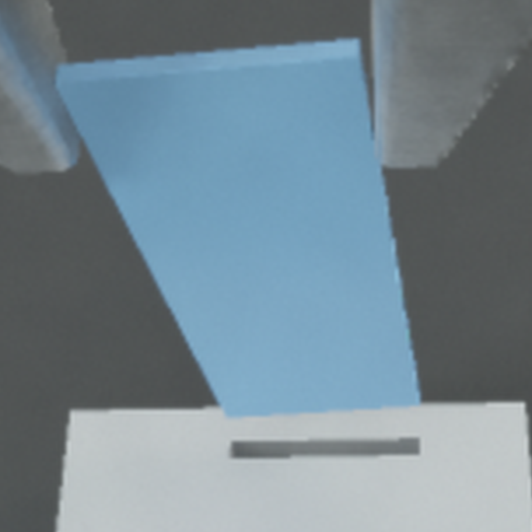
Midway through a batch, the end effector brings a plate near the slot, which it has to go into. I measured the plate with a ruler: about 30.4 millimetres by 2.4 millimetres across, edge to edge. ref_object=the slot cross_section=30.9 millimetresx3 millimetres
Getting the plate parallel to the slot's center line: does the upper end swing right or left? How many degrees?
6° right
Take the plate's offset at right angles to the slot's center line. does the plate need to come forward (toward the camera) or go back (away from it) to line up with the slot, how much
forward, 3.6 mm
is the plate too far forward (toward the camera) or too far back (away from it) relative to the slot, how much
too far back, 3.6 mm
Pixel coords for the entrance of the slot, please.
(325, 448)
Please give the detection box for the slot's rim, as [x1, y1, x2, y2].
[229, 437, 420, 458]
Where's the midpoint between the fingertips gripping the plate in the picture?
(227, 136)
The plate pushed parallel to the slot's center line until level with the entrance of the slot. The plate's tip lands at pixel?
(325, 427)
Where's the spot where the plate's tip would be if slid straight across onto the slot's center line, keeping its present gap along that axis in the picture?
(322, 427)
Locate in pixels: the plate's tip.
(323, 406)
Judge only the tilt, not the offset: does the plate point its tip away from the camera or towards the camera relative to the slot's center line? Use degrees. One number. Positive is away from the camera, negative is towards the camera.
-5
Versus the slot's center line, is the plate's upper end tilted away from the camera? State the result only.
Yes
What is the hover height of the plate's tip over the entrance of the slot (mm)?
9.3
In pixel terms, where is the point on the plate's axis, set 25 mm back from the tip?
(295, 324)
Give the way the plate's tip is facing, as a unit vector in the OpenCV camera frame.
[0.10, 0.51, 0.85]
